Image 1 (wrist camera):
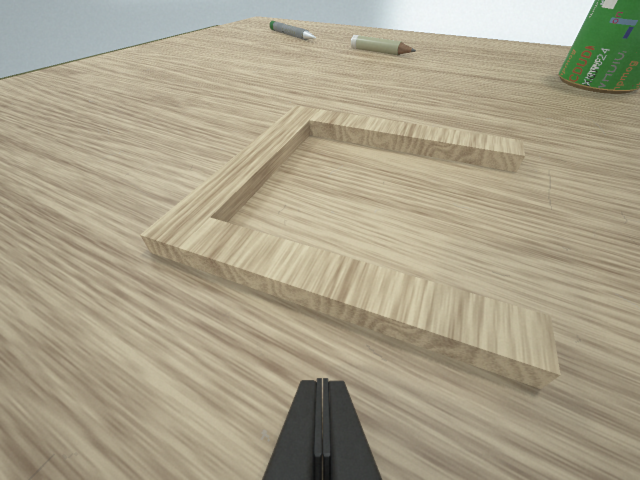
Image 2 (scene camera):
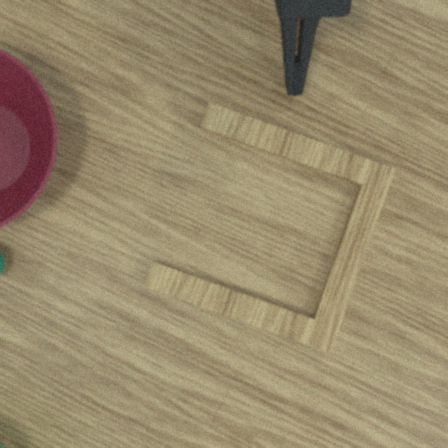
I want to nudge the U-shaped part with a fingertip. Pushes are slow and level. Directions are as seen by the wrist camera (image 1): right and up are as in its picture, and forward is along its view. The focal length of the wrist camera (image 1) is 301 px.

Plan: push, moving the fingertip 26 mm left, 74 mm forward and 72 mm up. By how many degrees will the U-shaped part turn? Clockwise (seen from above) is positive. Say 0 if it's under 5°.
14

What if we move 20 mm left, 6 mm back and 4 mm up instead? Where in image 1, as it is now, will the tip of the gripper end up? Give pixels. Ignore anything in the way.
(254, 402)
